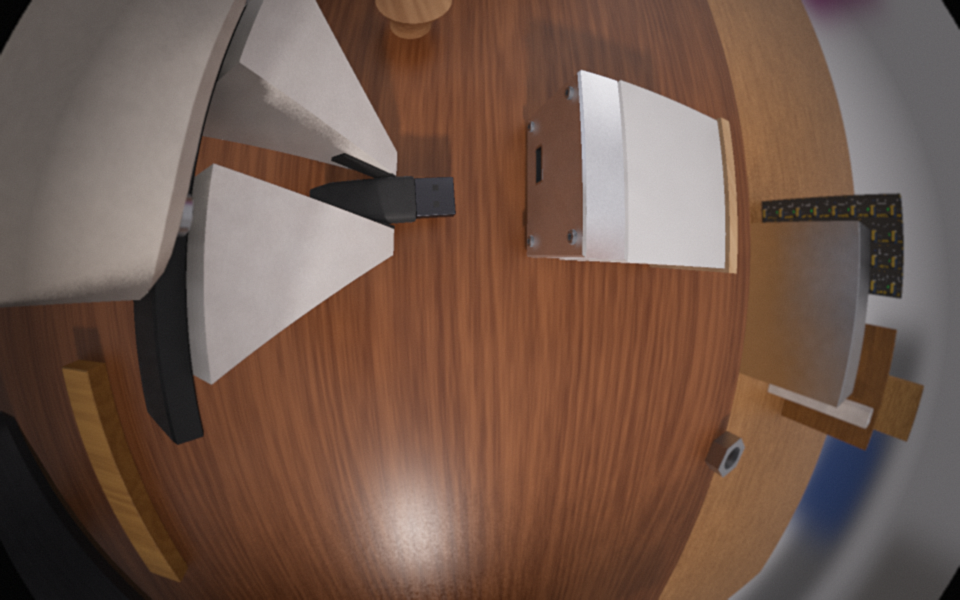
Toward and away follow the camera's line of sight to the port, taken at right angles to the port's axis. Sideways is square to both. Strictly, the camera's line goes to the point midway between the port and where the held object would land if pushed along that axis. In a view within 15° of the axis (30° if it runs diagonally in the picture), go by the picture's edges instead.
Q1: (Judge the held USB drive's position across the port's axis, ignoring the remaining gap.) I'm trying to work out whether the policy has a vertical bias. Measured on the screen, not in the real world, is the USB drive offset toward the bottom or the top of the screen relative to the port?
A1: Bottom
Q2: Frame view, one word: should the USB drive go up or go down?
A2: up
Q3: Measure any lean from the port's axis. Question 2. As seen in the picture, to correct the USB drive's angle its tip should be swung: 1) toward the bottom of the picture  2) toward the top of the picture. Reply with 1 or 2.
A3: 1
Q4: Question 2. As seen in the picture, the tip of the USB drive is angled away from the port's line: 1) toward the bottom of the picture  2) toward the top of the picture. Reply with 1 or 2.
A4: 2
